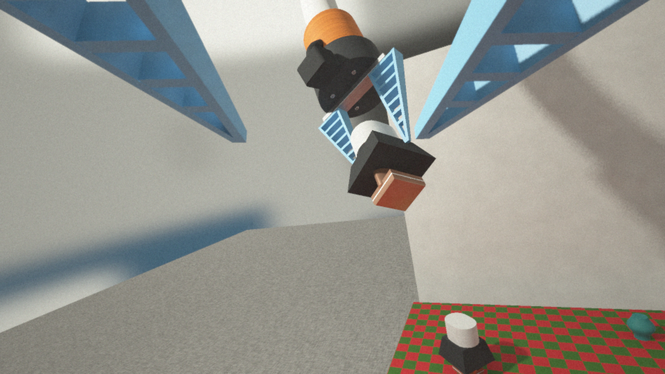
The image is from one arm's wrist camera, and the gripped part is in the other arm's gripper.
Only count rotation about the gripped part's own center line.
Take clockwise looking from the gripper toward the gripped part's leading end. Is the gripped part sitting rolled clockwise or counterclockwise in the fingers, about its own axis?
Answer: clockwise
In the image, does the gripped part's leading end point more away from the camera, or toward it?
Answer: toward
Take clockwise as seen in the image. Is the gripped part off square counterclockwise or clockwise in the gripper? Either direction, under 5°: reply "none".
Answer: counterclockwise
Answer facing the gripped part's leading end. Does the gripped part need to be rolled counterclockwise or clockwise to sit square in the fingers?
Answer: clockwise
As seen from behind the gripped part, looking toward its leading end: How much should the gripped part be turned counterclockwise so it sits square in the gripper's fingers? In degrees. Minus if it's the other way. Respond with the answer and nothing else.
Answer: +15
